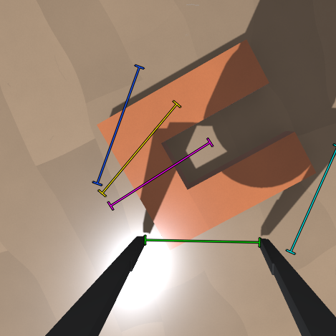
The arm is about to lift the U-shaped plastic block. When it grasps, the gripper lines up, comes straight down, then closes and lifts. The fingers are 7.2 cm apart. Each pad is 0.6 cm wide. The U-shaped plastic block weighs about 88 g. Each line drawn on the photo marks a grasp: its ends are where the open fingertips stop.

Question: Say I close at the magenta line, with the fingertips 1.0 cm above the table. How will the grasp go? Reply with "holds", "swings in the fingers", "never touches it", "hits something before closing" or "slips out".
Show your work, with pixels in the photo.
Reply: Open fingertips: [110, 205] and [210, 142]
Way in: clear.
The fingers overlap it by 0.6 cm from their tips.
Width at the pads: 2.6 cm
Once gripped, the pads press on it head-on.
Weight: about 88 g
Center of mass: [199, 151], 2.9 cm horizontally from the middle of where it's gripped
The pads can hold that.
Answer: holds
